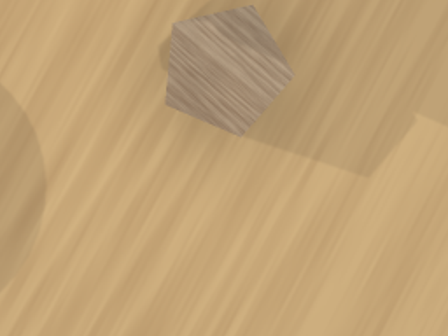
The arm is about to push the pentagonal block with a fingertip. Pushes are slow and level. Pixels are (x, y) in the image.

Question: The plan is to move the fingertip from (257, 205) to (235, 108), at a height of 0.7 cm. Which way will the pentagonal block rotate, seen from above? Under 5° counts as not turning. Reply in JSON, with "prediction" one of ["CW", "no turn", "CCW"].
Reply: {"prediction": "no turn"}
